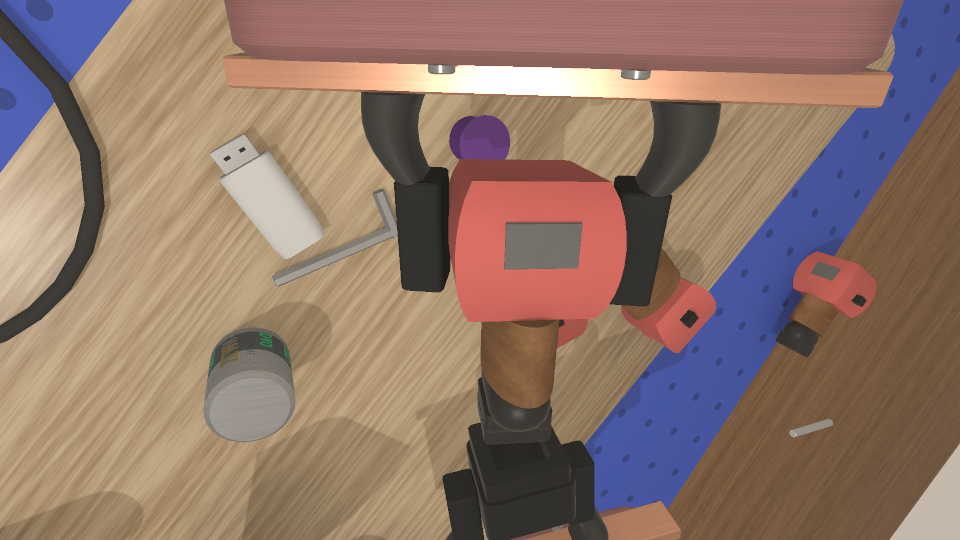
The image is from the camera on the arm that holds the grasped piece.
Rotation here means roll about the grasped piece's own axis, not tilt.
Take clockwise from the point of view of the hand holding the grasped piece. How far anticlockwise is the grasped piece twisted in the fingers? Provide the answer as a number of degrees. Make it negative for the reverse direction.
13

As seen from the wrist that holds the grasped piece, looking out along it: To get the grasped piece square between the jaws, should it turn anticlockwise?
No

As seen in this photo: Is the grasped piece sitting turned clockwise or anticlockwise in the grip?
Anticlockwise

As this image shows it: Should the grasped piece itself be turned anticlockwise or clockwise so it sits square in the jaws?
Clockwise
